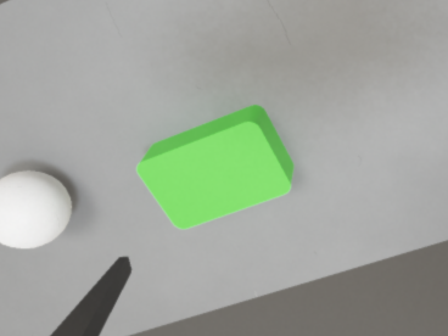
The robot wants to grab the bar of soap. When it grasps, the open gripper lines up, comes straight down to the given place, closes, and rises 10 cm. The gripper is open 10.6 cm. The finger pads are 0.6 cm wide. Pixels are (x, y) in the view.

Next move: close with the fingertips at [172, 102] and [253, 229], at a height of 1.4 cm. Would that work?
Yes
